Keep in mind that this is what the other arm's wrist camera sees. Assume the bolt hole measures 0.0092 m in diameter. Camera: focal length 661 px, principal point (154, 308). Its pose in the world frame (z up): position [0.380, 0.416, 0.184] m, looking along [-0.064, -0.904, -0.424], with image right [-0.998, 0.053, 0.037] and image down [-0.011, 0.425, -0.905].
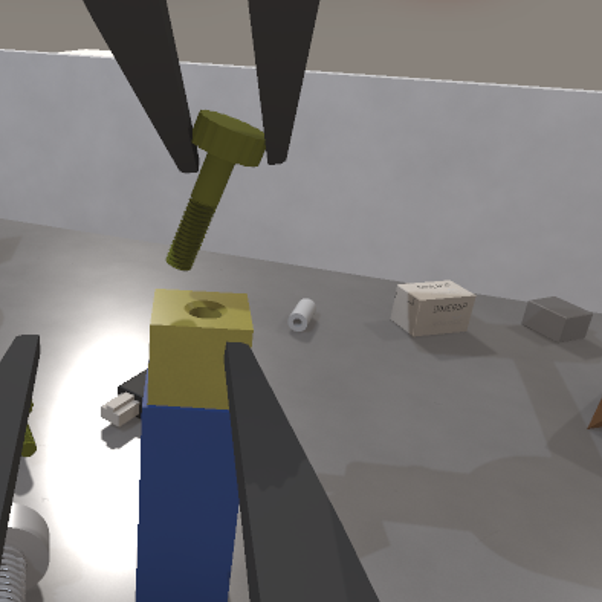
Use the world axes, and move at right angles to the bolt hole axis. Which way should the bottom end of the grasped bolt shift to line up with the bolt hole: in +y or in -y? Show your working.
Move right ≈ 8.5 mm, along [-0.99, 0.13, 0.00]
Move away from the camera ≈ -5.1 mm, along [-0.13, -0.99, 0.00]
y: 8.5 × 0.13 + -5.1 × -0.99 = 6.2 mm
=> +y
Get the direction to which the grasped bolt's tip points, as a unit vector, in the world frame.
[0.30, -0.06, -0.95]
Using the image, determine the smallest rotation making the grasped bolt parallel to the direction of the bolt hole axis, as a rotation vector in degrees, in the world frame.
[4, 17, 0]
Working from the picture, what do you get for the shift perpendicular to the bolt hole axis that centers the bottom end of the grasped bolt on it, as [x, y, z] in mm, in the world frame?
[-7.7, 6.2, 0.0]
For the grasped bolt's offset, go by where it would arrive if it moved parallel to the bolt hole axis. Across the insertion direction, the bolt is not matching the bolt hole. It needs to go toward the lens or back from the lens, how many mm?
Toward the lens, 5.1 mm.
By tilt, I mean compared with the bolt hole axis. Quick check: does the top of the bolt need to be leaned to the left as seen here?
Yes.
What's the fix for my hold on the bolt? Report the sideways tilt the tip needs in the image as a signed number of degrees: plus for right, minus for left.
18°
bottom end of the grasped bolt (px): (178, 264)
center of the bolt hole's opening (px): (205, 309)
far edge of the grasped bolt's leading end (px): (179, 259)
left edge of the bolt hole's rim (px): (189, 308)
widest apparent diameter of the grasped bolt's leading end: 28 px
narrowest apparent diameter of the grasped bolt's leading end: 10 px
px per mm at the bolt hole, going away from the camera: 1.5
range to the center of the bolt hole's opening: 18.4 cm
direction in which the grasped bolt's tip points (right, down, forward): [-0.33, 0.83, 0.44]
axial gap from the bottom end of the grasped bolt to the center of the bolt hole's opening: 10.8 mm
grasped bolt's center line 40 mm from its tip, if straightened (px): (186, 116)
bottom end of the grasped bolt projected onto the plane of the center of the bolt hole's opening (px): (176, 299)
